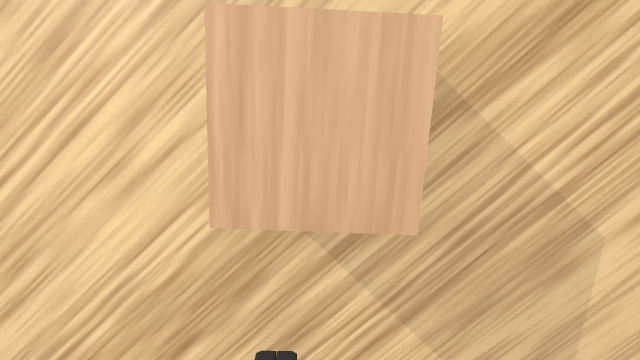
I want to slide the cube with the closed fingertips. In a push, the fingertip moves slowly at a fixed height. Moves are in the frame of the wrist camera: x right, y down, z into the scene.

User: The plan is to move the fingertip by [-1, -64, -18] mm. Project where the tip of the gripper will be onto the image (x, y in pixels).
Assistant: [262, 100]

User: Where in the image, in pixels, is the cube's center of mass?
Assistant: [317, 114]

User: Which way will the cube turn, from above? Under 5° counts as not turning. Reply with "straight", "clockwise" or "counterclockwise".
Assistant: clockwise
